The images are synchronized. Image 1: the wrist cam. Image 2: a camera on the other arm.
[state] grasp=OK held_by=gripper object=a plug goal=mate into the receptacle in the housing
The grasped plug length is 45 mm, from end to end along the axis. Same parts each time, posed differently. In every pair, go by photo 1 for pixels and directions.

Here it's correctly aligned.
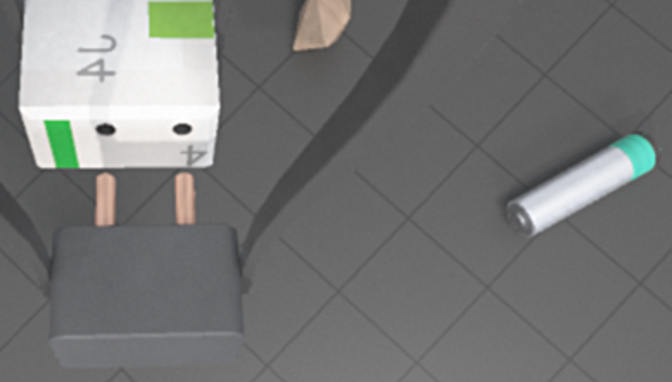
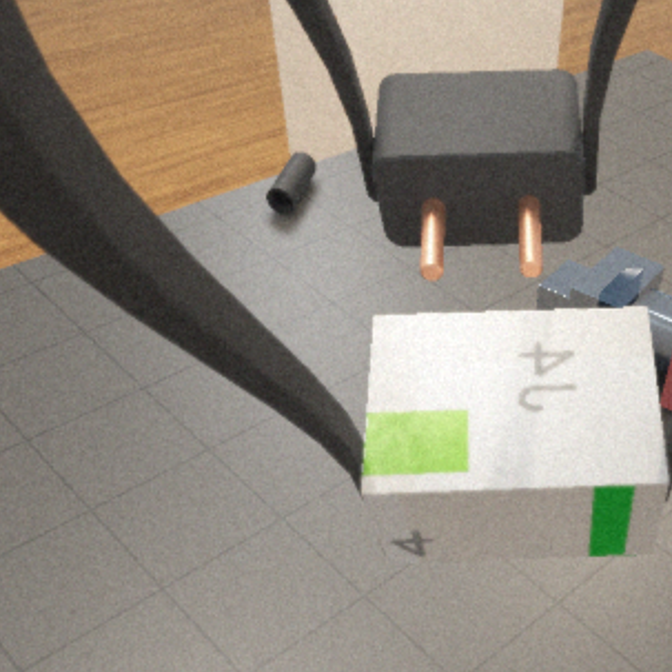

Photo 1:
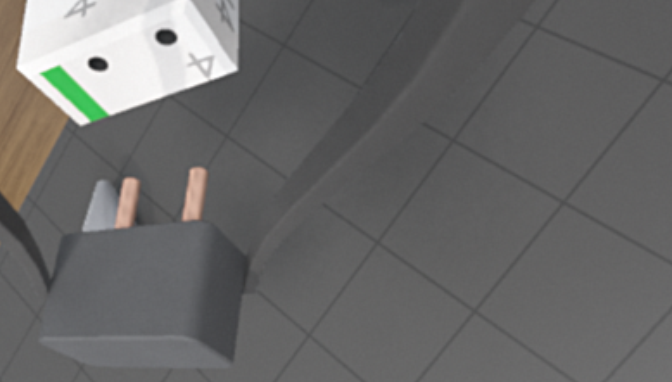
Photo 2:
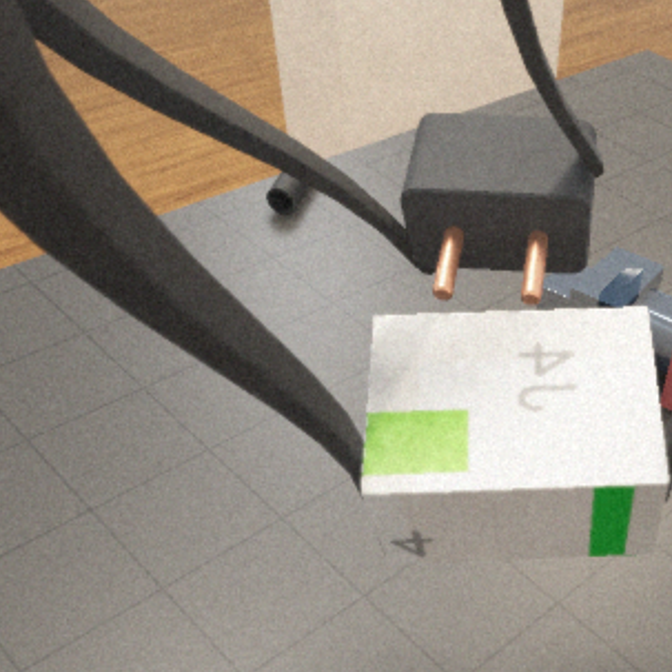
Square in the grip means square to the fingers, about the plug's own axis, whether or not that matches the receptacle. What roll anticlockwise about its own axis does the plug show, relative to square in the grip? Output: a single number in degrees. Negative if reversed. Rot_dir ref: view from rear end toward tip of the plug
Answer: 31

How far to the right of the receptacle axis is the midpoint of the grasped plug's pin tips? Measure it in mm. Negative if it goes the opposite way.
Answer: 10

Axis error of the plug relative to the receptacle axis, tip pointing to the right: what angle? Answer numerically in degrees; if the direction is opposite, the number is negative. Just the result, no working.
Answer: 6

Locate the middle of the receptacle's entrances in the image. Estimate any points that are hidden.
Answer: (131, 51)

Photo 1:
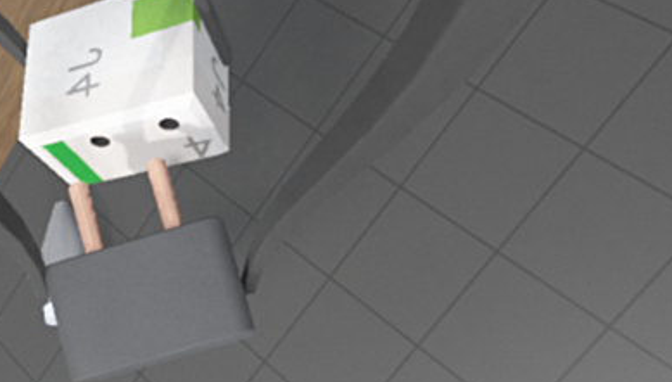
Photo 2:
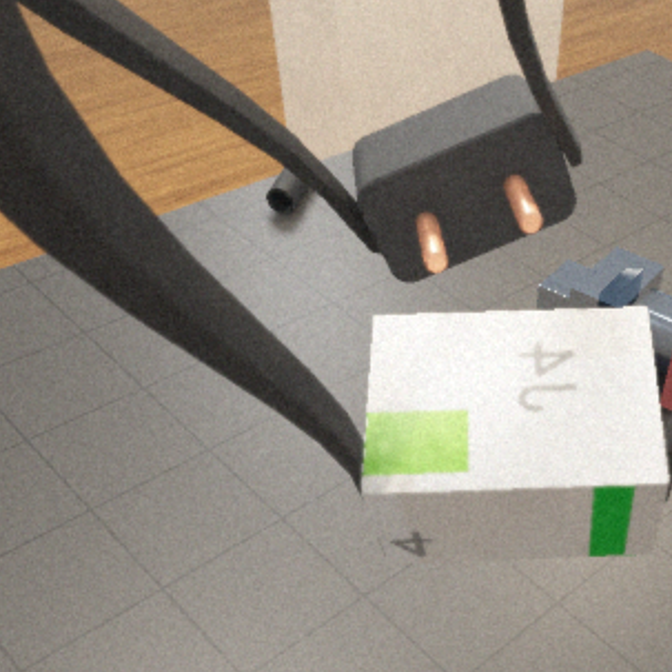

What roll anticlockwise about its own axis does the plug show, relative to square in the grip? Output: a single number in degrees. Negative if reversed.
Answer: 8

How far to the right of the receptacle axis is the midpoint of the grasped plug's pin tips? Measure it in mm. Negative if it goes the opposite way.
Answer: -4

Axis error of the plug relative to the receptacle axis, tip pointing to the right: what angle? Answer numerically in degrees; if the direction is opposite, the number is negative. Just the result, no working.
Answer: -17

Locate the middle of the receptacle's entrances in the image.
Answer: (133, 133)

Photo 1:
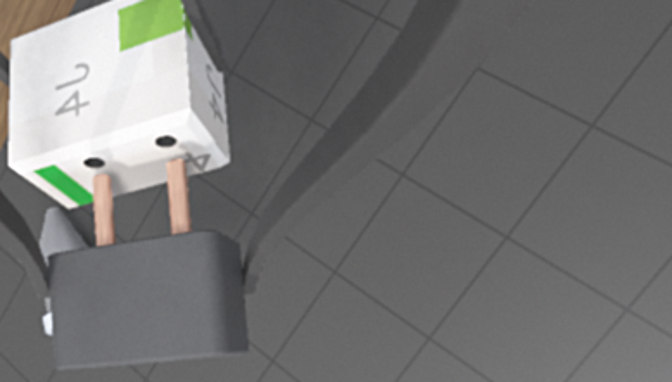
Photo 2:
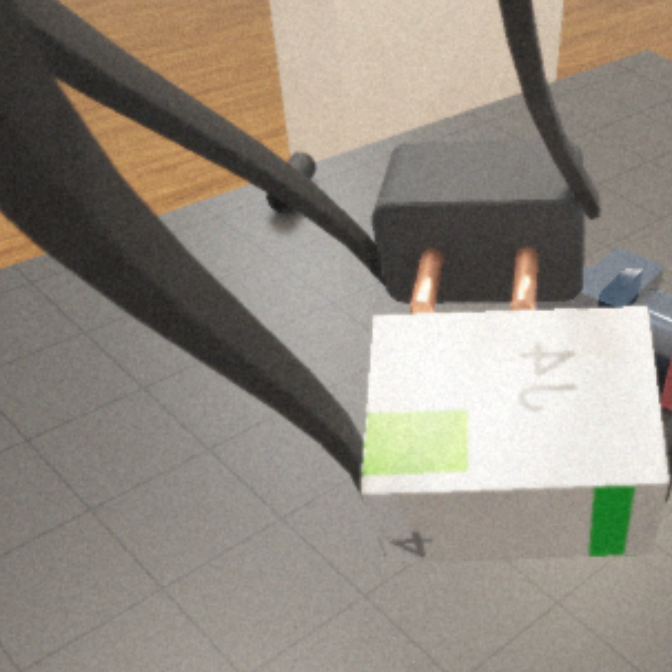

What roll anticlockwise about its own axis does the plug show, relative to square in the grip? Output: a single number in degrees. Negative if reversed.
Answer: 23

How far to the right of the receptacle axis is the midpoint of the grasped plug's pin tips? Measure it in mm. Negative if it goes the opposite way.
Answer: 2

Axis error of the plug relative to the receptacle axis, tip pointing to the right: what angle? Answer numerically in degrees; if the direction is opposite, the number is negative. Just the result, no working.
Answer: -2

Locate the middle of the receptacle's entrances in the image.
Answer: (129, 152)
